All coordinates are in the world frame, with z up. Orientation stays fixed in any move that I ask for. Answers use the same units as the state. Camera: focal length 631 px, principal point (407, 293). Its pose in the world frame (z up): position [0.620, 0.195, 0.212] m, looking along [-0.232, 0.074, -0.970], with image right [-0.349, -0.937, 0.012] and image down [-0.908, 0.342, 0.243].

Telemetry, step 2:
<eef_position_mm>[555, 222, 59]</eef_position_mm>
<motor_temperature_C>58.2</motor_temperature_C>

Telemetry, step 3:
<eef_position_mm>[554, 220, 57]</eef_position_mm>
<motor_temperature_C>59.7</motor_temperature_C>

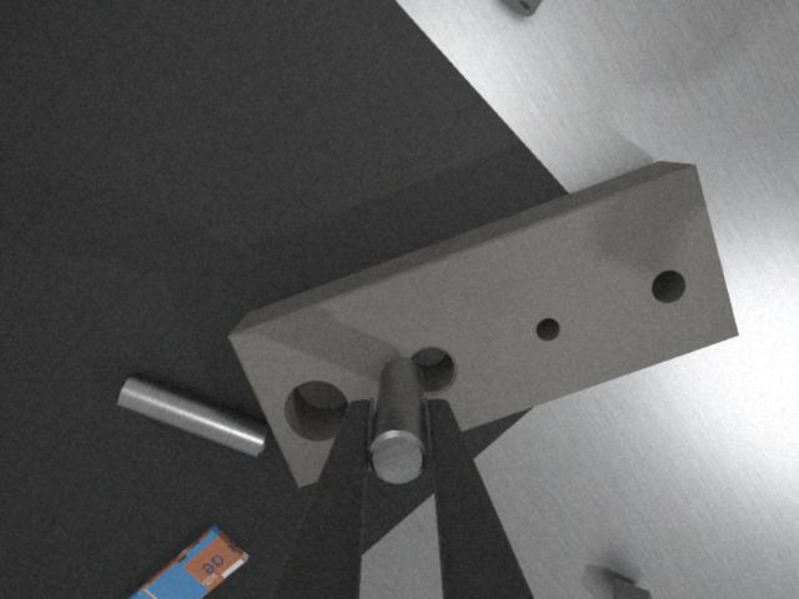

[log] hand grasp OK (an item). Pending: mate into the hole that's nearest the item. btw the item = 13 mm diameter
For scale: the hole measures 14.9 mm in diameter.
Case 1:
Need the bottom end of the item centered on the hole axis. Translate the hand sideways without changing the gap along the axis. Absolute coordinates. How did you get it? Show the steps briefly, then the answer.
Now at [554, 220, 57]
Move by [-3, -8, 0]
x: 554 - 3 = 551
y: 220 - 8 = 212
z: 57 + 0 = 57
So: [551, 212, 57]
